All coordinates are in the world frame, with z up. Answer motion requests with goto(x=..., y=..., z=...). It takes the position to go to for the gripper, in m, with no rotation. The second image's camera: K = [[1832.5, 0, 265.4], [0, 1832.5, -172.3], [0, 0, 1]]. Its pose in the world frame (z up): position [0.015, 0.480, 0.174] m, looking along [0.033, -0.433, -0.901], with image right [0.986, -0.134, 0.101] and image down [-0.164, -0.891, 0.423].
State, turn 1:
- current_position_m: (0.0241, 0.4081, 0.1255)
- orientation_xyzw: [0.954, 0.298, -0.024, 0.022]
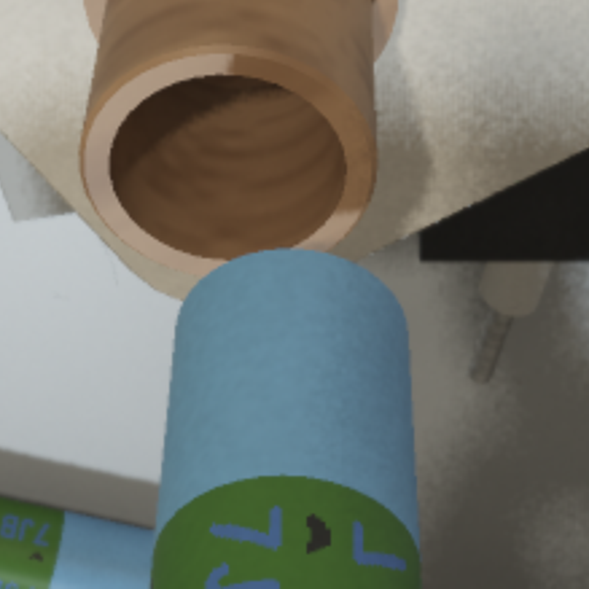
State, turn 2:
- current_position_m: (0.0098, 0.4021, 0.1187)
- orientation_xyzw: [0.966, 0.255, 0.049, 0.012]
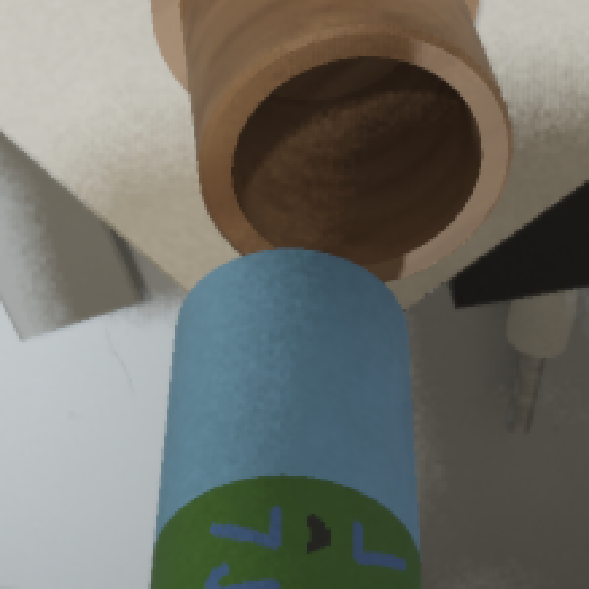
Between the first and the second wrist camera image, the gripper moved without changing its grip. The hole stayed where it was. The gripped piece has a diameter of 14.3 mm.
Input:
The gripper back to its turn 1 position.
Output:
goto(x=0.0241, y=0.4081, z=0.1255)
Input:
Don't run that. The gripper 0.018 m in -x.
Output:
goto(x=-0.0082, y=0.4021, z=0.1187)
